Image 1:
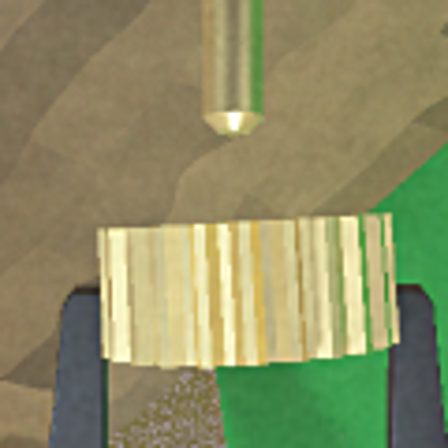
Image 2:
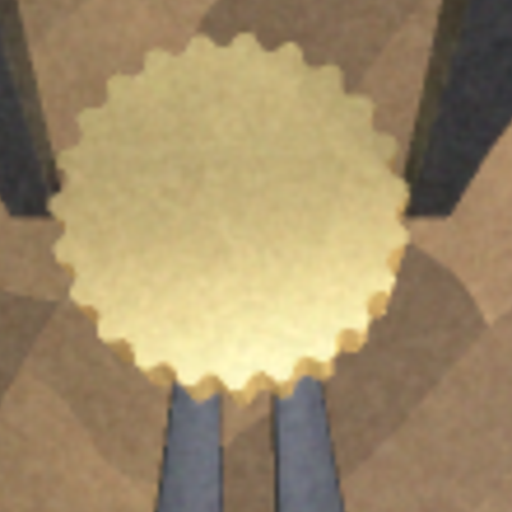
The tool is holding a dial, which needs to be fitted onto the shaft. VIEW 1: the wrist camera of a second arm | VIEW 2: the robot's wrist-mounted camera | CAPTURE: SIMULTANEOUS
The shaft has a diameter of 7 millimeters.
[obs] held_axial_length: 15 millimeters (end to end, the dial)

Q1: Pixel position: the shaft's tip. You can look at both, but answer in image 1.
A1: (233, 132)
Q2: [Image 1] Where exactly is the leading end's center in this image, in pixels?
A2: (244, 221)
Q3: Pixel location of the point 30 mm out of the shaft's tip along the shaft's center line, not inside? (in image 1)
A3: (234, 399)
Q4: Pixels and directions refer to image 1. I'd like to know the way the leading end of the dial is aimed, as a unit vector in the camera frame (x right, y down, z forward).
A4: [-0.06, -0.99, 0.10]
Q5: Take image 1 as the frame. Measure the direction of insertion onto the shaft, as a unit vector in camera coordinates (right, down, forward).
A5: [0.00, -0.97, 0.24]
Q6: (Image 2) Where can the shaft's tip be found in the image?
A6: (247, 303)
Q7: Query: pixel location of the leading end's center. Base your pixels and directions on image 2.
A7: (236, 242)
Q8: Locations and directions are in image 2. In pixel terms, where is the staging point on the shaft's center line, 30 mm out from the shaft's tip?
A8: (252, 291)
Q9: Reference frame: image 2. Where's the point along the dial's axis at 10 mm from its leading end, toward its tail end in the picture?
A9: (231, 220)
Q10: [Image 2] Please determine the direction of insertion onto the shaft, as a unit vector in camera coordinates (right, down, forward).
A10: [-0.04, -0.05, 1.00]
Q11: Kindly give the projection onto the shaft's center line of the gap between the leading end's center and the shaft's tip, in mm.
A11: 9.6 mm
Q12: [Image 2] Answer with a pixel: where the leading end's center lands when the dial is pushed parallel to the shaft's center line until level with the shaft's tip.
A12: (236, 249)
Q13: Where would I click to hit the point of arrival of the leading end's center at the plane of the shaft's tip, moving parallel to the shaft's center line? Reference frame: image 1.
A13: (243, 143)
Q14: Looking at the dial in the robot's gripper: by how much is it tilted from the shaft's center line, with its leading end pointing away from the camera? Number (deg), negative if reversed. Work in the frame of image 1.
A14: -8
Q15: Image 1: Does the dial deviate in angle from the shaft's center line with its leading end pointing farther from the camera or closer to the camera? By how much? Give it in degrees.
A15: Closer, 8°
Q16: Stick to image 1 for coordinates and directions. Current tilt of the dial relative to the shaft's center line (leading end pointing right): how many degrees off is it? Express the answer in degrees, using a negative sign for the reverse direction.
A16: -3
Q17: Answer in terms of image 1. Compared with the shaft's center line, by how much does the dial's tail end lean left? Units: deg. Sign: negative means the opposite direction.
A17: -3
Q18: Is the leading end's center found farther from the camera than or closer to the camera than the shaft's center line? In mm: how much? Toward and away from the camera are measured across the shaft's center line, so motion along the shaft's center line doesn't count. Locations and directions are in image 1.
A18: Farther, 6.1 mm
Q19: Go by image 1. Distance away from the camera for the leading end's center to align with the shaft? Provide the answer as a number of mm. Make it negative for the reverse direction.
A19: -6.1
